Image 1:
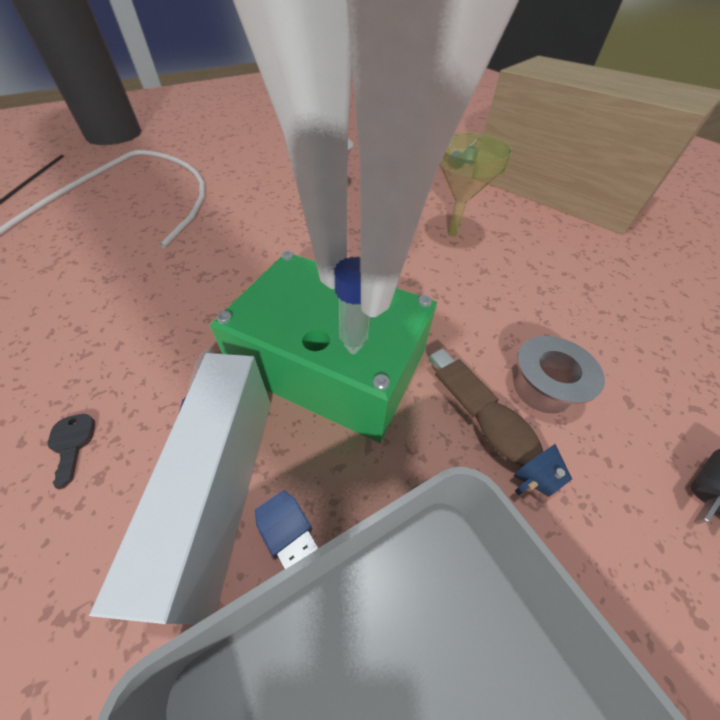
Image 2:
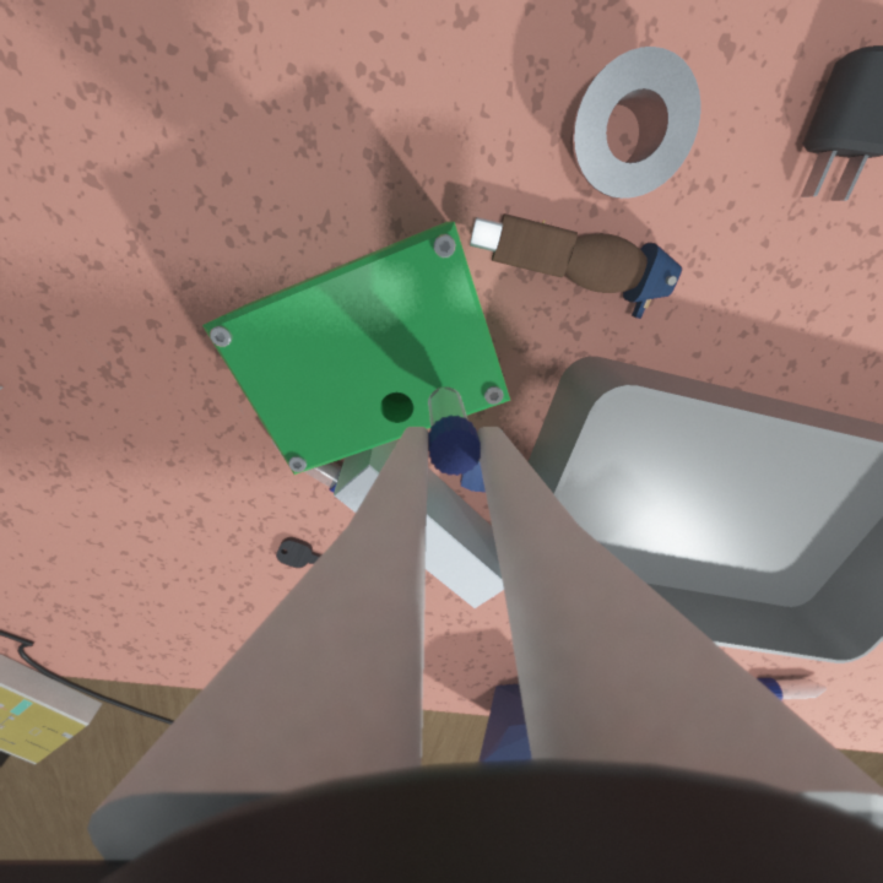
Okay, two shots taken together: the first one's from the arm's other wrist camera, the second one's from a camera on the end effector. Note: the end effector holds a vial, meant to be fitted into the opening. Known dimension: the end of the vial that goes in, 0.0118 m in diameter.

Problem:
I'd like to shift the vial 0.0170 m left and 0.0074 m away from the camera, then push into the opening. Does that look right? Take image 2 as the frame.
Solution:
Yes. It's already straight, so go ahead.
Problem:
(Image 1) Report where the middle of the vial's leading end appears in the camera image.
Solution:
(353, 351)
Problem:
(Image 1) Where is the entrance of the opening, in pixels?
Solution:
(316, 340)
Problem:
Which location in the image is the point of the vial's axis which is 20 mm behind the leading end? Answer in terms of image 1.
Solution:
(354, 321)
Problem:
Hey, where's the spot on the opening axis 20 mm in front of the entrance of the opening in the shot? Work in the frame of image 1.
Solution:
(312, 308)
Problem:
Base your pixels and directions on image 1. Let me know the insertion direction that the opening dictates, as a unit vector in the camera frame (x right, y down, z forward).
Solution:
[-0.01, 0.63, 0.78]
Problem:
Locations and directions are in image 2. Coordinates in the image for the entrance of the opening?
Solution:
(397, 407)
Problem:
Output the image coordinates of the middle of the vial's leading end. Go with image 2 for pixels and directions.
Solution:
(442, 391)
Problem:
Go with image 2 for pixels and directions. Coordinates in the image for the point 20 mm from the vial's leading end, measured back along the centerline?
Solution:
(447, 414)
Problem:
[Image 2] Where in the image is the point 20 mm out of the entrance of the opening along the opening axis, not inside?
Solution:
(394, 431)
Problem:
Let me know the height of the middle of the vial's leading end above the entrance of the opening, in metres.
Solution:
0.0017
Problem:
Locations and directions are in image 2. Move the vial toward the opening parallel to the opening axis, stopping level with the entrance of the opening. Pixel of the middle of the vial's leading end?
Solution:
(442, 389)
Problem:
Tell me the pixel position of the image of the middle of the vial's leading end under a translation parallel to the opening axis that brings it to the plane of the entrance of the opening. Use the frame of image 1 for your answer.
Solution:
(353, 354)
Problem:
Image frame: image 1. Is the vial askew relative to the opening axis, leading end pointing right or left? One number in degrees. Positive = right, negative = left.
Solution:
-1
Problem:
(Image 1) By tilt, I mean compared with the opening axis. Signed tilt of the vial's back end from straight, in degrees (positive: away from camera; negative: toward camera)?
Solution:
-2°
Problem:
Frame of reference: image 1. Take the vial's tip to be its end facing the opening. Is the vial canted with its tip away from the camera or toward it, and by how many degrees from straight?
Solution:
Tip away from the camera, 2°
